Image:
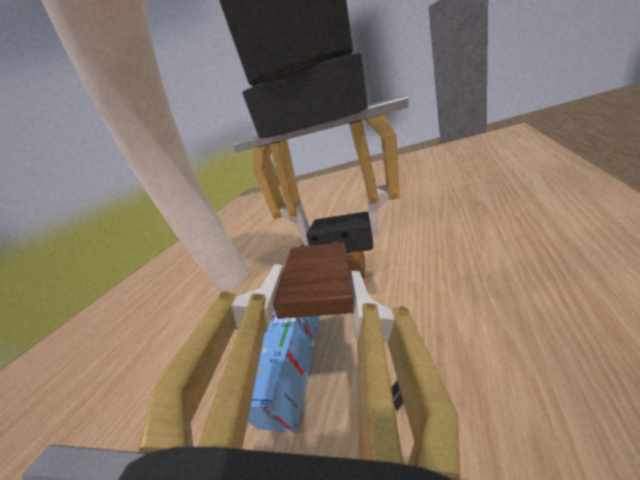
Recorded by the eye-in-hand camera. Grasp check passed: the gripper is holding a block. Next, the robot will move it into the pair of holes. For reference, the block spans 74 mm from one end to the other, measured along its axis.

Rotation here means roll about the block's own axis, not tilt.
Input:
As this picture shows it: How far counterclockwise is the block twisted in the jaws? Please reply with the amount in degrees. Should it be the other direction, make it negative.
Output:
+12
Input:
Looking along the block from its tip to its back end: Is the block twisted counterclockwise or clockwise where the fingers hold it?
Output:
Clockwise
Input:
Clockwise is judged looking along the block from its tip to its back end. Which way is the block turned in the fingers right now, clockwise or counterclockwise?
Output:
Clockwise
